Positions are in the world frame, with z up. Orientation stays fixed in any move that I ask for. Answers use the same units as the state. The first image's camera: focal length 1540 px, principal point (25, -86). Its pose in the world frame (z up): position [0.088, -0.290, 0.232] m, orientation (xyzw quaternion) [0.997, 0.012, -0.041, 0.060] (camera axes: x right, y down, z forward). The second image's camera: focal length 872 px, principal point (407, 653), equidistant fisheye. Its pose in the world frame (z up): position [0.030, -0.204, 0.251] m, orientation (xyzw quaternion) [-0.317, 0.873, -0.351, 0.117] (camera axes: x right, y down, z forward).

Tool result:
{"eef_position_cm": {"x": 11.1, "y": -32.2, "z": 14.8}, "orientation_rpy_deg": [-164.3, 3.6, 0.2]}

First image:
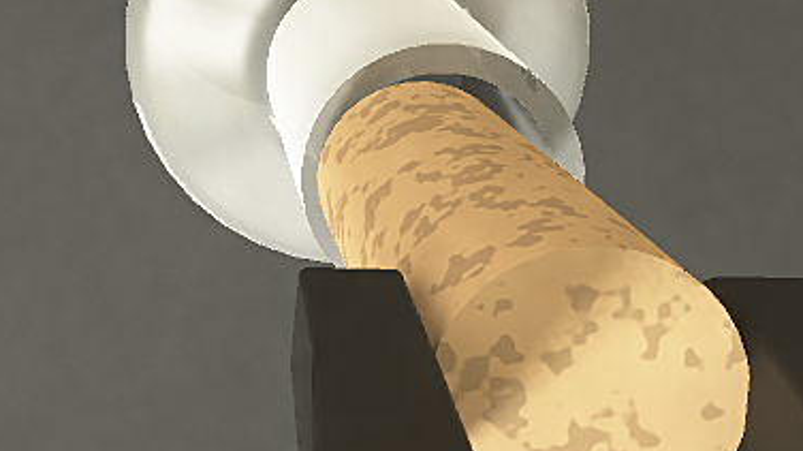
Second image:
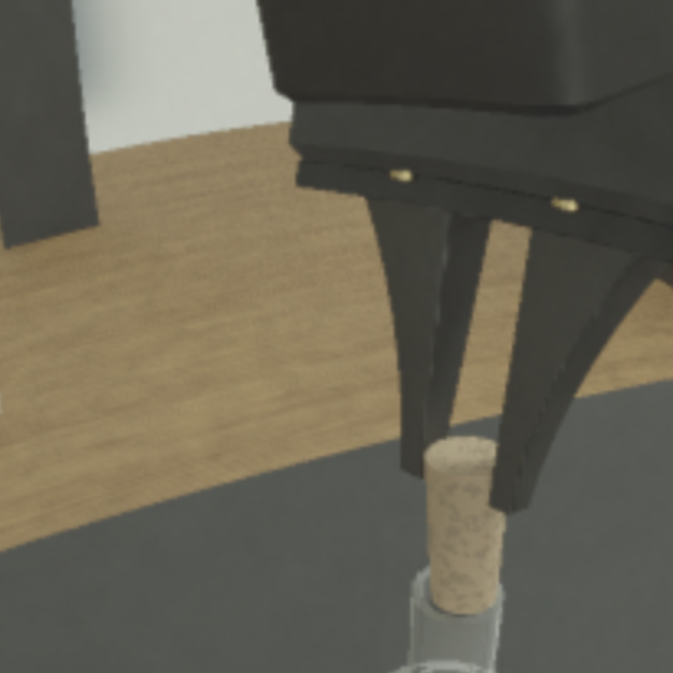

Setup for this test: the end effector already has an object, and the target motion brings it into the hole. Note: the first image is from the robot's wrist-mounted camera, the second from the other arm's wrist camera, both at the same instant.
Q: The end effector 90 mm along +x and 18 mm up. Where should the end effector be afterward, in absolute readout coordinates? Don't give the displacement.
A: {"x": 20.1, "y": -32.2, "z": 16.6}
